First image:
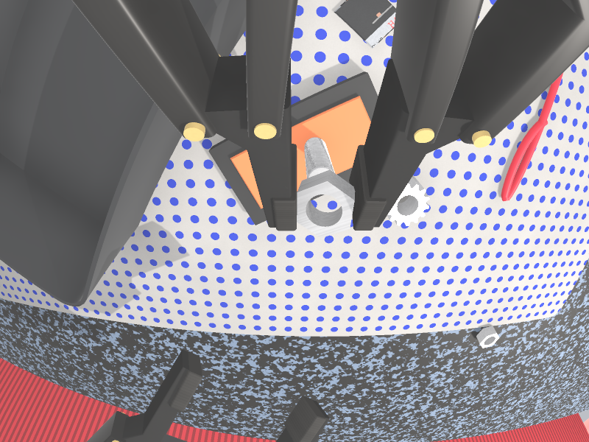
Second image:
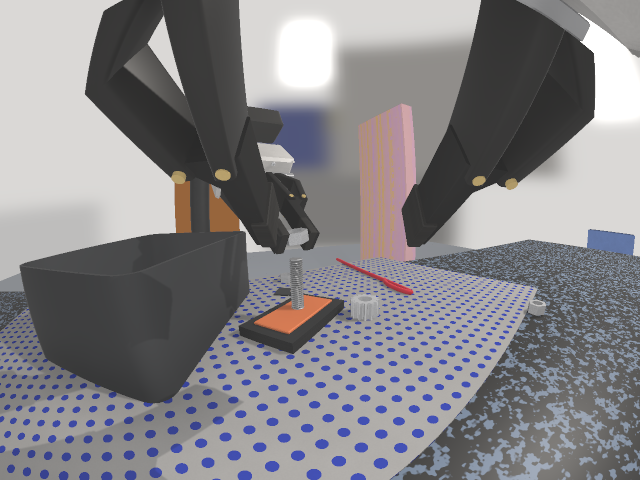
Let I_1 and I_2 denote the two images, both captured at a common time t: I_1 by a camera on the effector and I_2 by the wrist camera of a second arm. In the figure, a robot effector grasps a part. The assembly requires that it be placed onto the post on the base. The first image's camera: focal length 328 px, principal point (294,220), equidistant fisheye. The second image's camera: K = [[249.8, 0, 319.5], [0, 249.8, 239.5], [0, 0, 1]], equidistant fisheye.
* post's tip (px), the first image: (321,180)
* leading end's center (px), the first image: (326,197)
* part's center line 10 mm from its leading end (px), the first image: (324,210)
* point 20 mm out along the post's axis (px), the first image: (326,202)
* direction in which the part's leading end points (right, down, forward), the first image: [0.18, -0.51, 0.84]
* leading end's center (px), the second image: (296,242)
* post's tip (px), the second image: (295,258)
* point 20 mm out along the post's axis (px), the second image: (295,235)
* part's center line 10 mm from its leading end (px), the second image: (294,231)
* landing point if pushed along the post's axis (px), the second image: (297,258)
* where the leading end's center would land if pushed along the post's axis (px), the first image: (323,182)
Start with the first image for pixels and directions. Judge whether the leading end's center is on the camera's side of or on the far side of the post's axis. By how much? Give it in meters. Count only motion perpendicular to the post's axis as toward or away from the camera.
0.001 m to the far side
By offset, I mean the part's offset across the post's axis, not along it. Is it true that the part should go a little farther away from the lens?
No
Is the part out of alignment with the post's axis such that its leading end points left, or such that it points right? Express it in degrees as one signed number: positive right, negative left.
11
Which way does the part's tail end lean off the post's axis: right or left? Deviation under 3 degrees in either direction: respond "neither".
left
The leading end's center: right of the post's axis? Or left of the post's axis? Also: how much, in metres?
0.001 m right
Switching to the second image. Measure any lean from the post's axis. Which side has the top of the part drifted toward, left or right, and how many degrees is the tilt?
Left, 8°
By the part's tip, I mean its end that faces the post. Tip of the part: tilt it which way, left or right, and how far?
8° to the left
